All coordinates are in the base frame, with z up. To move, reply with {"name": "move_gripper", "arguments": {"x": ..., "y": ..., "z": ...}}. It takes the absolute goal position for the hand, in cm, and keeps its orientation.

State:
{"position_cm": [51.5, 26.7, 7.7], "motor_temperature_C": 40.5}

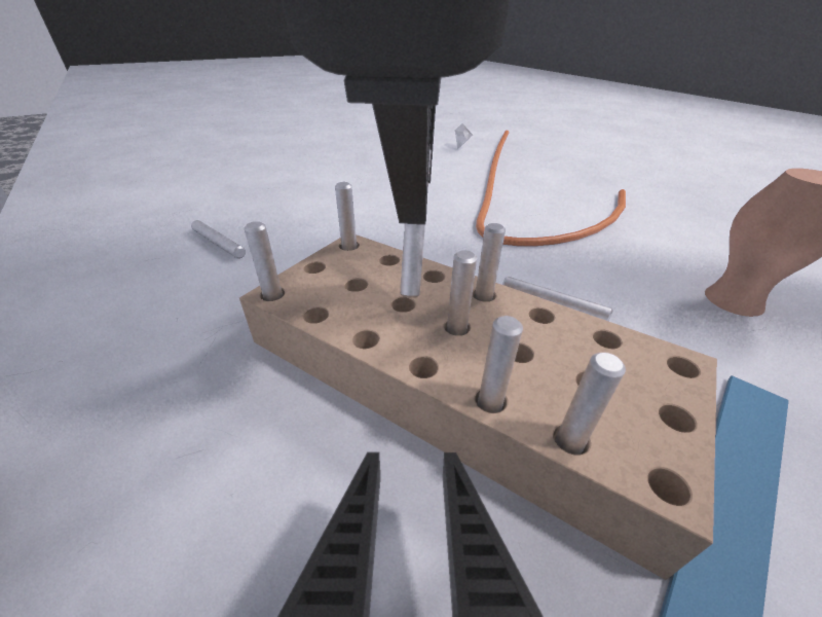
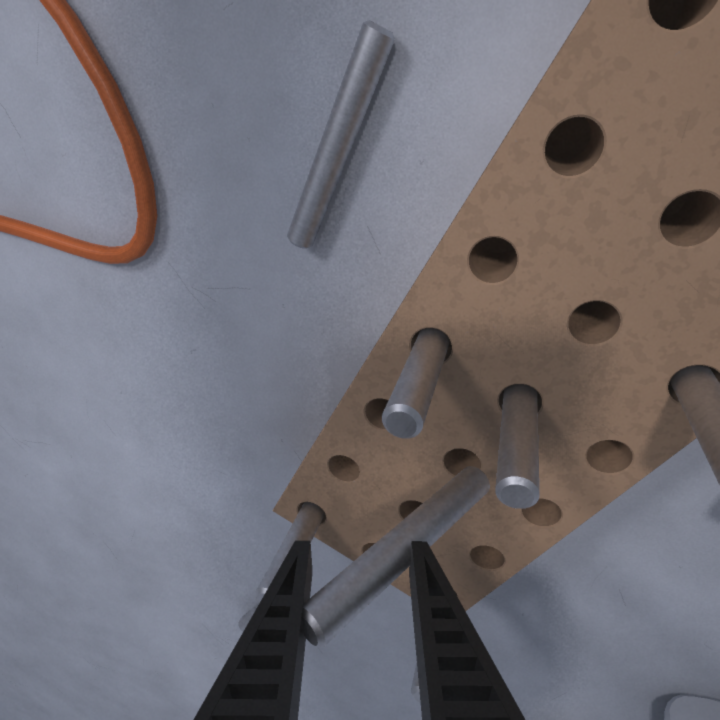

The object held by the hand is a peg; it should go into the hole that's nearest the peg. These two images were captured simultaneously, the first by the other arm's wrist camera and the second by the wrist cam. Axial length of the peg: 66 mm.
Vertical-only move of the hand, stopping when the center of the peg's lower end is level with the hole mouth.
{"name": "move_gripper", "arguments": {"x": 51.5, "y": 26.7, "z": 6.8}}
